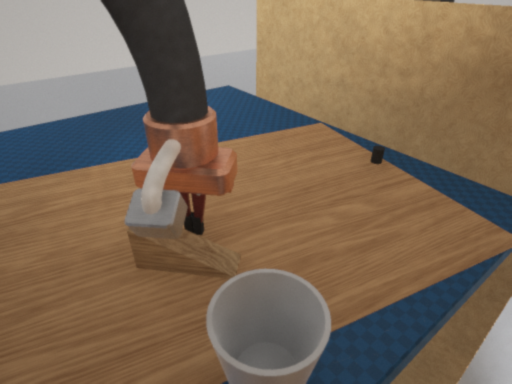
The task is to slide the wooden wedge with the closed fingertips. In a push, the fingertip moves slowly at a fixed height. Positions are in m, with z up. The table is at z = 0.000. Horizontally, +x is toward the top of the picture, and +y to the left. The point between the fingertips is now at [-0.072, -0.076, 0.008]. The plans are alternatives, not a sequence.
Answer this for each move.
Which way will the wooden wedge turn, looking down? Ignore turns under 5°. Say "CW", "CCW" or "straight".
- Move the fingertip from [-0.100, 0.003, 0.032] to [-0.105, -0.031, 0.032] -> straight
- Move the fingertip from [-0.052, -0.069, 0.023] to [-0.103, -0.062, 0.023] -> straight
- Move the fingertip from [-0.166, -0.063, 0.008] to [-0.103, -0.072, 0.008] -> CCW
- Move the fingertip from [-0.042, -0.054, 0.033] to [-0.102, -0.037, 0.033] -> CCW
